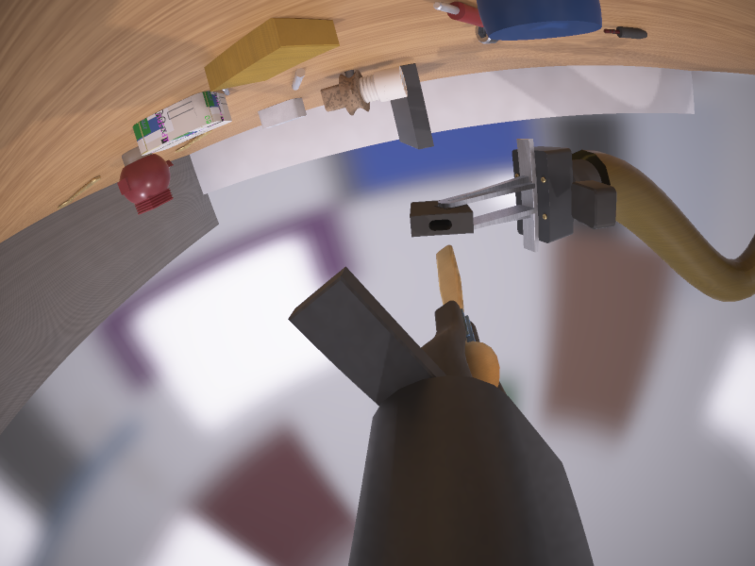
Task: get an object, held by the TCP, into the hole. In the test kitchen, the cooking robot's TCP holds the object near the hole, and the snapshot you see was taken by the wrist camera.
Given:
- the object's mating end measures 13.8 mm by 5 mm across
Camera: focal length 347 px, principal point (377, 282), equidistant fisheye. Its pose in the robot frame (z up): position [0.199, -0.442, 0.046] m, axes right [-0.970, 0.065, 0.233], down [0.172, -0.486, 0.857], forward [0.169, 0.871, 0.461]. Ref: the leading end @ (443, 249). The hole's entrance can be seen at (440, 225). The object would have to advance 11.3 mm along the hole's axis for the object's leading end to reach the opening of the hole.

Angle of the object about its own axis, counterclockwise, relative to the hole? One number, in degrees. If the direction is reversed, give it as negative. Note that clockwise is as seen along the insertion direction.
+34
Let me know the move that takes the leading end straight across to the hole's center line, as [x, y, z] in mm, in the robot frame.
[-0.8, 1.5, -15.4]
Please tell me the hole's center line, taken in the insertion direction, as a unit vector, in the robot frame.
[-0.02, 0.99, 0.10]
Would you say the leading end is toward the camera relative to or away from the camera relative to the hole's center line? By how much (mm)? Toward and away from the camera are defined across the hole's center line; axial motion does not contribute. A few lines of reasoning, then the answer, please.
Leading end at (443, 249), hole at (440, 225)
Gap along the axis ≈ 11.3 mm
Pushed straight in, it lands at (442, 245)
Its miss has a component of 20.1 px away from the camera
Scale that way ≈ 1.3 px/mm
Offset = 20.1 / 1.3 = 15.5 mm
=> away, 15.5 mm
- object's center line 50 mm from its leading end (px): (448, 277)
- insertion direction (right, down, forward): [0.11, -0.40, 0.91]
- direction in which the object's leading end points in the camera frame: [0.12, -0.41, 0.91]
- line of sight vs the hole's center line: 15°
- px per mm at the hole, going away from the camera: 1.3
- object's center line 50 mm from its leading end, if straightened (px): (449, 276)
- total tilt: 1°
